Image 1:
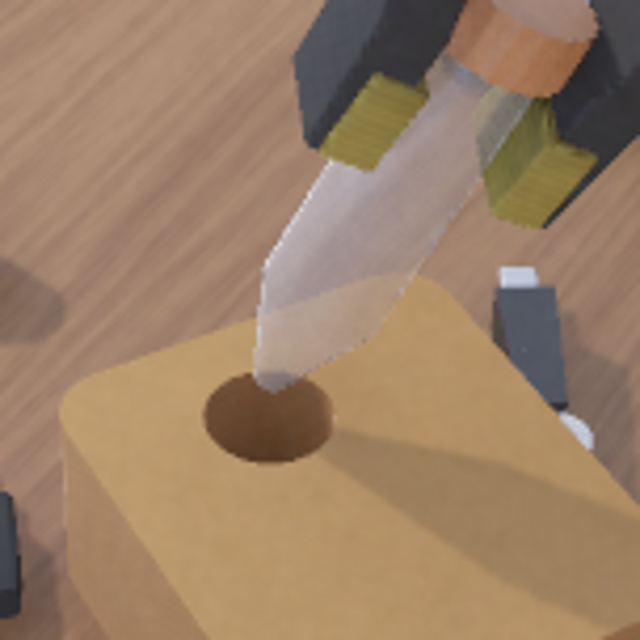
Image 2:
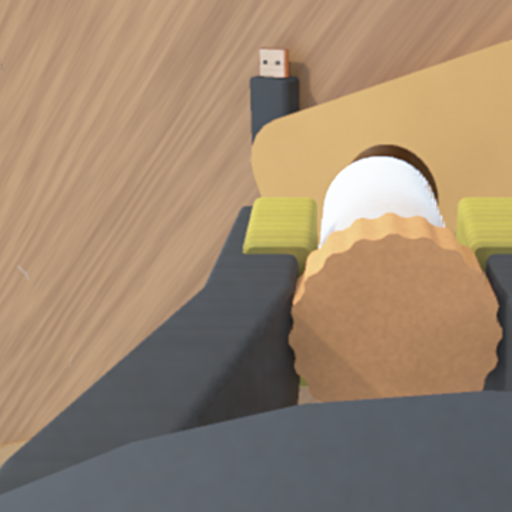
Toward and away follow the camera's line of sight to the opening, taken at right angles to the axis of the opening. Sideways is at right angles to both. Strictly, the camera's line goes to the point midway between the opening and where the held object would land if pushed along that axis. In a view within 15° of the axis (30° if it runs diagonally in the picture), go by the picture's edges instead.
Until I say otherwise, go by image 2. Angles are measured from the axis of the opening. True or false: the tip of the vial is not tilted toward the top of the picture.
False
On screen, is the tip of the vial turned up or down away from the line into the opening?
up
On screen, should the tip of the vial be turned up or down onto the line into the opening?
down
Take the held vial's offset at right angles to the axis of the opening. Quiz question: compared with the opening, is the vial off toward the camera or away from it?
Toward it
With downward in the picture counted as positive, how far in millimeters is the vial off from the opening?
-2 mm
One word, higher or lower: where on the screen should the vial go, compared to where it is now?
lower
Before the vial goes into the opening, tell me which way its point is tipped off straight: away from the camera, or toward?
Away
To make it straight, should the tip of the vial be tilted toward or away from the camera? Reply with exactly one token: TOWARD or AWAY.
TOWARD
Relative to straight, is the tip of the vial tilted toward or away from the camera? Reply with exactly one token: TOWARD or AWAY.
AWAY
